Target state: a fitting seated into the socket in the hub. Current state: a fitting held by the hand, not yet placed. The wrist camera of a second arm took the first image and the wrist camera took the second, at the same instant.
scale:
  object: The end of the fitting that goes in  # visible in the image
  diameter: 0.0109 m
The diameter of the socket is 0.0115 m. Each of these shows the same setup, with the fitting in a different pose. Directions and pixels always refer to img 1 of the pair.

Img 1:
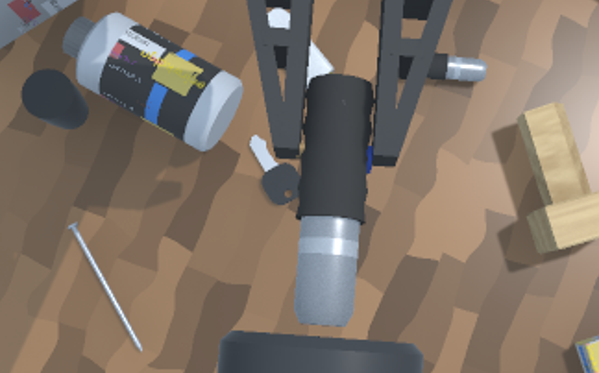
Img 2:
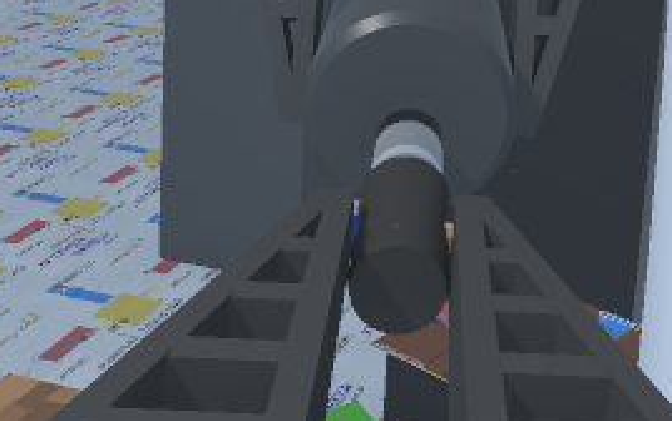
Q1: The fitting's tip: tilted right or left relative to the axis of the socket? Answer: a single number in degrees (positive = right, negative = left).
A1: 0
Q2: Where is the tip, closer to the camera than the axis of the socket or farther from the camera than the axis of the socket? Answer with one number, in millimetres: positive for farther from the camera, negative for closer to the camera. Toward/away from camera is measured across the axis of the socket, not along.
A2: 0

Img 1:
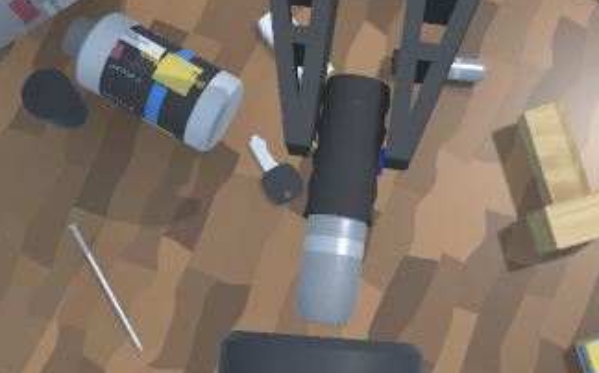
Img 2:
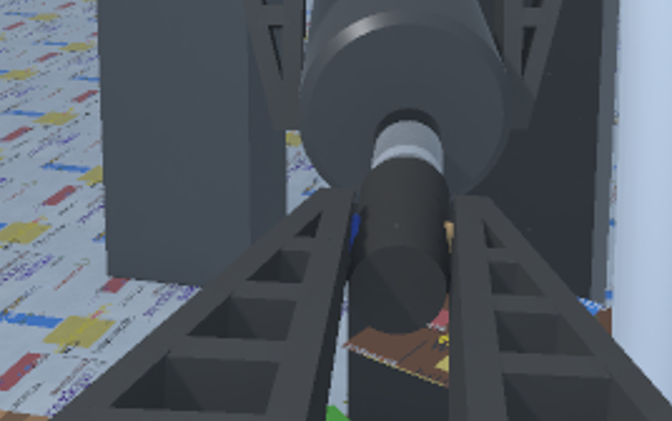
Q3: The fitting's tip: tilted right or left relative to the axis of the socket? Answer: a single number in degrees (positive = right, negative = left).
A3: -4
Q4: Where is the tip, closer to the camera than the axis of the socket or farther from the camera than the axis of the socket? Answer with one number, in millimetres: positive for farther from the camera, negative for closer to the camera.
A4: 0

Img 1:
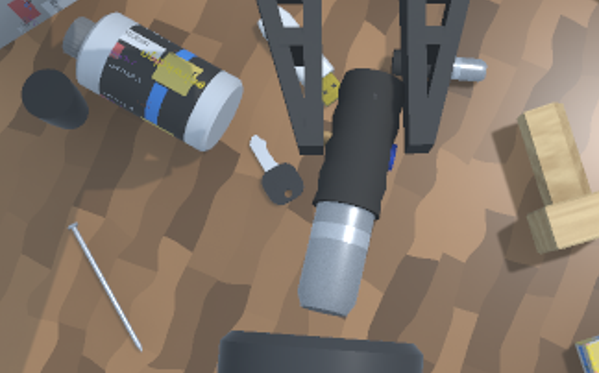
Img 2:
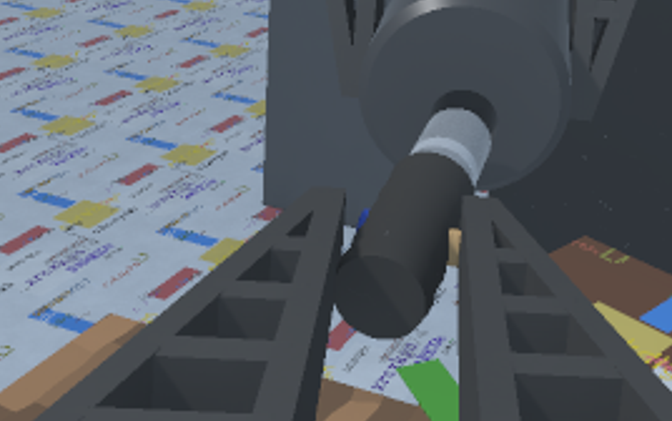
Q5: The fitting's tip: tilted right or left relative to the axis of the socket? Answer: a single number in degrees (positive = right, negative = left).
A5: -8
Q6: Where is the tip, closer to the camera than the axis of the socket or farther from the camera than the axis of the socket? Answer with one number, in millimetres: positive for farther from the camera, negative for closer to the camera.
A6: 0

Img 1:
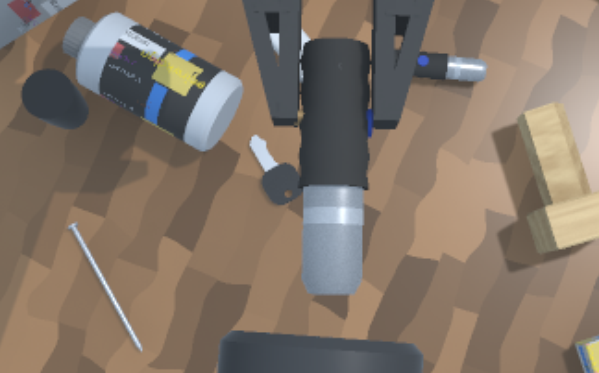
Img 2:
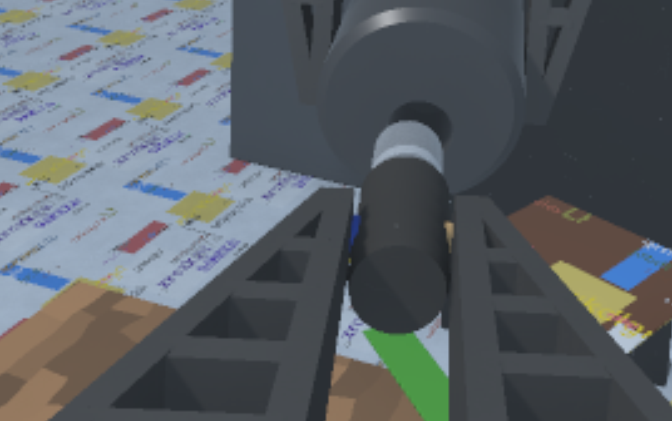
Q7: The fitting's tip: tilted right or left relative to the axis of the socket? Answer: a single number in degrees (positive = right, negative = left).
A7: +3
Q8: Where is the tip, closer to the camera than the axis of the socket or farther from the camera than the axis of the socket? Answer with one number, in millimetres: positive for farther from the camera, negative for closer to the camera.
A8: -1

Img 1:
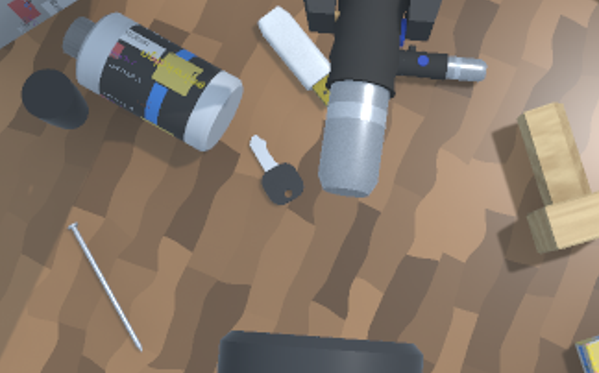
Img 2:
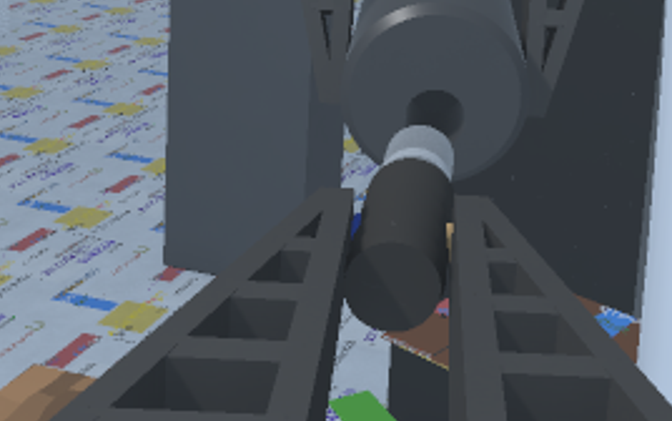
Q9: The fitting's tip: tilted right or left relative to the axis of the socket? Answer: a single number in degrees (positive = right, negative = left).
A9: -4
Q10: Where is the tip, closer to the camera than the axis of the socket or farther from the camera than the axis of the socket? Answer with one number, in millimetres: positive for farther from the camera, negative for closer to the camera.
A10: -4

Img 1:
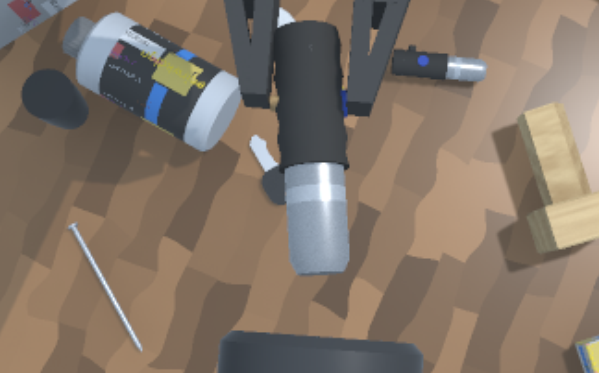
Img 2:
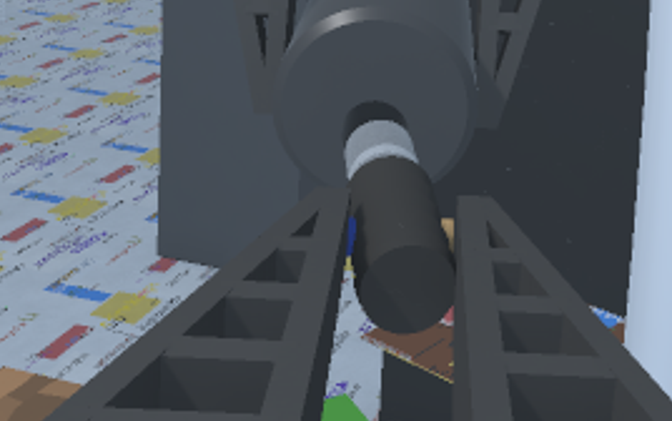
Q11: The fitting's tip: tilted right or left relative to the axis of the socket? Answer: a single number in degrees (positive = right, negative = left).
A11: +8
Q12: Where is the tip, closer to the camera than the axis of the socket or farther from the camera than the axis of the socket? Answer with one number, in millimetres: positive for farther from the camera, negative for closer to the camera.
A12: -2
